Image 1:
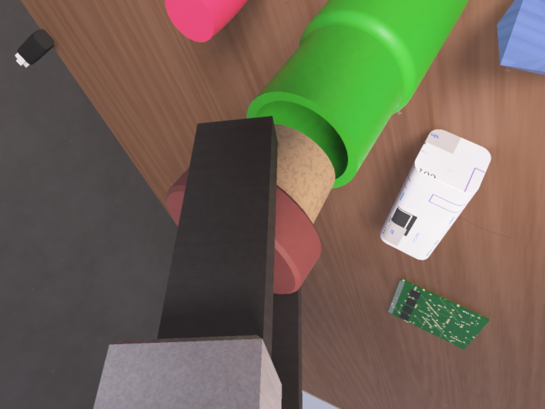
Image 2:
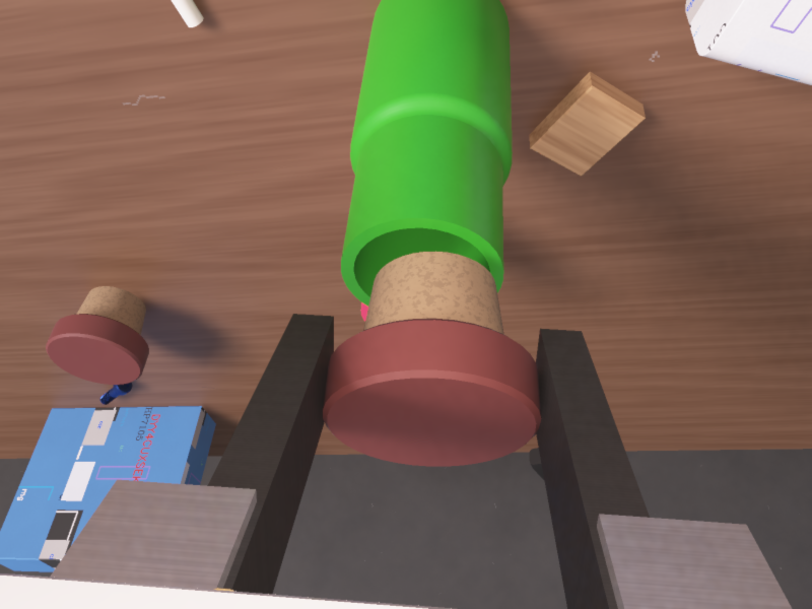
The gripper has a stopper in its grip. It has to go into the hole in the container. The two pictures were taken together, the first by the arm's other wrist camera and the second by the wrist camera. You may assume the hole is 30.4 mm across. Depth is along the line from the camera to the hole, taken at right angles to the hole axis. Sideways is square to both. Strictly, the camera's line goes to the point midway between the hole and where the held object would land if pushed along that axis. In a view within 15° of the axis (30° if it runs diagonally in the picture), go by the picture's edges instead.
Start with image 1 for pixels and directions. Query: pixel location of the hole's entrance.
(299, 143)
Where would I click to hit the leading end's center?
(294, 160)
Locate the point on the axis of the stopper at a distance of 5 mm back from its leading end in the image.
(285, 172)
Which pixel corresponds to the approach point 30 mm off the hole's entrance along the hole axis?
(244, 220)
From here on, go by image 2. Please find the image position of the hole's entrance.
(421, 274)
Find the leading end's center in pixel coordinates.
(434, 289)
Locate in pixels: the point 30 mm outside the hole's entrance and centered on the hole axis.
(412, 392)
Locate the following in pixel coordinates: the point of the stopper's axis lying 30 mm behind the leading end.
(431, 414)
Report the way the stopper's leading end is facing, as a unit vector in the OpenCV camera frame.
[0.04, -0.83, 0.56]
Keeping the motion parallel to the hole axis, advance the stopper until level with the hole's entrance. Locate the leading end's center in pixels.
(435, 276)
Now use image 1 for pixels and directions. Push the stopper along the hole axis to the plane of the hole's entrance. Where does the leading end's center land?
(300, 151)
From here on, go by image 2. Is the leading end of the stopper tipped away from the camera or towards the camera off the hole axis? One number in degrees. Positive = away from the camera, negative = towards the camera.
-3
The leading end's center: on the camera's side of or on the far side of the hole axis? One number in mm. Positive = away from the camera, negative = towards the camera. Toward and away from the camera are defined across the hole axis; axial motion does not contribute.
0.1
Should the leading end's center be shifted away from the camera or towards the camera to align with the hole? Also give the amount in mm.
Towards, 0.1 mm
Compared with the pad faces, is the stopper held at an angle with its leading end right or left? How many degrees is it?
Left, 2 degrees
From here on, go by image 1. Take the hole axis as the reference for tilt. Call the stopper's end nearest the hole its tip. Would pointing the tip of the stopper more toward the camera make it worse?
Yes
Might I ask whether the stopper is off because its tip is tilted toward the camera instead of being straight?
Yes
